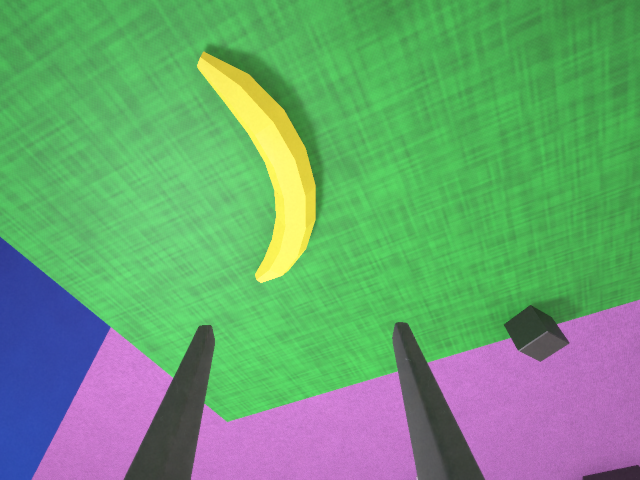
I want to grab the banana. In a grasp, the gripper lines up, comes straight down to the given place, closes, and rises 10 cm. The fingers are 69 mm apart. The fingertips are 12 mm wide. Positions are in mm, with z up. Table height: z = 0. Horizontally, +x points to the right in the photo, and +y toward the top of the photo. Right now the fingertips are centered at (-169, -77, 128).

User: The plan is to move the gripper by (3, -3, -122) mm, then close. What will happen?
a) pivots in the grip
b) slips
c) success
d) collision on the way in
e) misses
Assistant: c

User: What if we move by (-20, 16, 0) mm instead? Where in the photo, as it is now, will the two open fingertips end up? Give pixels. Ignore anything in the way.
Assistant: (150, 305) and (344, 303)

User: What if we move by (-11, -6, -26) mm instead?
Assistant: (200, 295) and (355, 293)

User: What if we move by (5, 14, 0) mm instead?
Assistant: (220, 306) and (410, 304)

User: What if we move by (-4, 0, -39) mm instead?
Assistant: (219, 267) and (368, 266)
